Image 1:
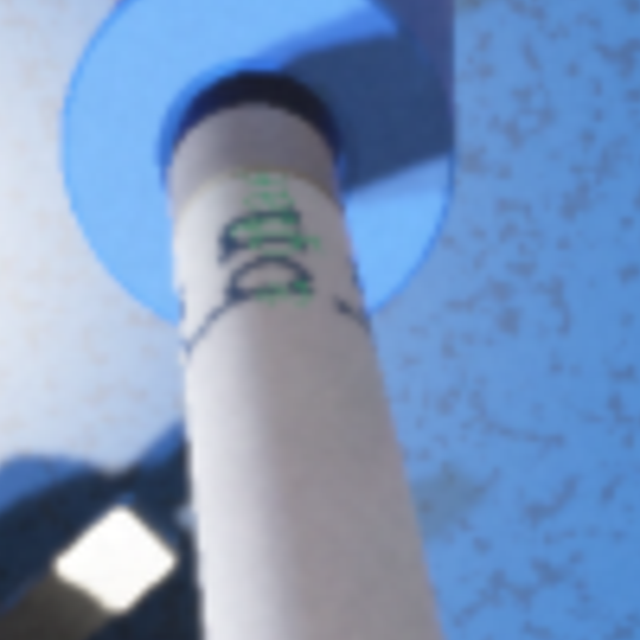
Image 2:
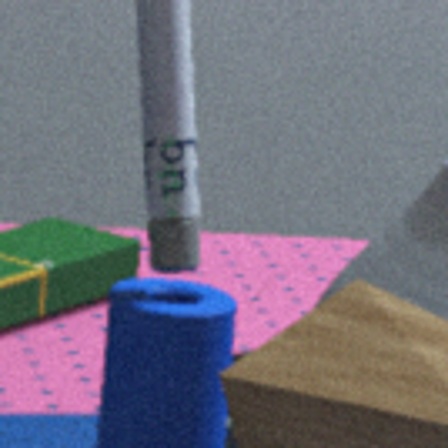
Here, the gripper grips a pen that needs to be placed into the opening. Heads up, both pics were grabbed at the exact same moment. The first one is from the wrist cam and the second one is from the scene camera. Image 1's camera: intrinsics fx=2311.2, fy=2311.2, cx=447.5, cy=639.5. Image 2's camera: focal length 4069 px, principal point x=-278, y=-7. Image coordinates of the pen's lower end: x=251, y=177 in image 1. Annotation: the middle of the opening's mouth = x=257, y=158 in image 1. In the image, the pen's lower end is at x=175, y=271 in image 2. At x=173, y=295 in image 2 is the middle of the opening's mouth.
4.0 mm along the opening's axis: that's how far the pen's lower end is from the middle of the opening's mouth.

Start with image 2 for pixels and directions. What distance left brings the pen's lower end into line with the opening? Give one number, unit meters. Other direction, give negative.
0.000
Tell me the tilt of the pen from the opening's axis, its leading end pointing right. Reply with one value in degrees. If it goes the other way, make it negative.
8
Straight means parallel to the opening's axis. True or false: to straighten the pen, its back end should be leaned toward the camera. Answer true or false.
true
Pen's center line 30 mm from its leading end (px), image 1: x=301, y=488
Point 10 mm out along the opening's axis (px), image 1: x=242, y=211
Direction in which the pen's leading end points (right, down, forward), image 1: [-0.13, -0.57, 0.81]
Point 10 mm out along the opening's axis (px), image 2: x=178, y=235
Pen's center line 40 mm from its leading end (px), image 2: x=163, y=22
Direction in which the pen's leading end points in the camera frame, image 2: [0.05, 1.00, 0.03]
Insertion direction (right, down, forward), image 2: [-0.06, 0.98, 0.21]
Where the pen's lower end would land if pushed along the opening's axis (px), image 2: x=173, y=295
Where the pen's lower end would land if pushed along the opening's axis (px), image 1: x=257, y=157
